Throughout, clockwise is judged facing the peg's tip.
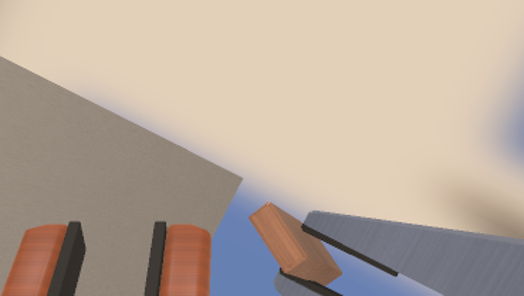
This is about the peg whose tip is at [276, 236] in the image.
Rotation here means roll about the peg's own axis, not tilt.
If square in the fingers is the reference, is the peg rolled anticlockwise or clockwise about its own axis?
clockwise
